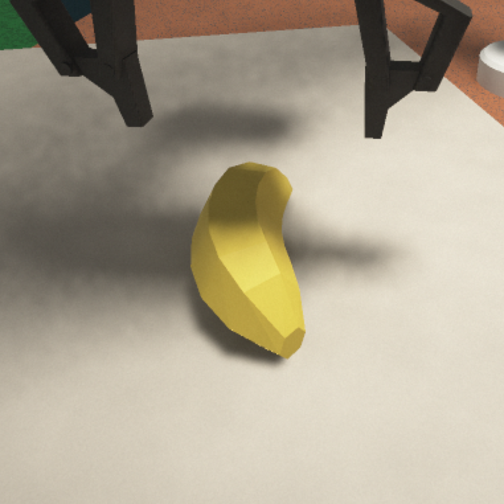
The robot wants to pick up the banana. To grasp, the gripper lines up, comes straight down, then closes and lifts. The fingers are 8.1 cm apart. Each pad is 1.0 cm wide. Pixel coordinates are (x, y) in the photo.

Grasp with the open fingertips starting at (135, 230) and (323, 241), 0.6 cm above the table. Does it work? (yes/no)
yes
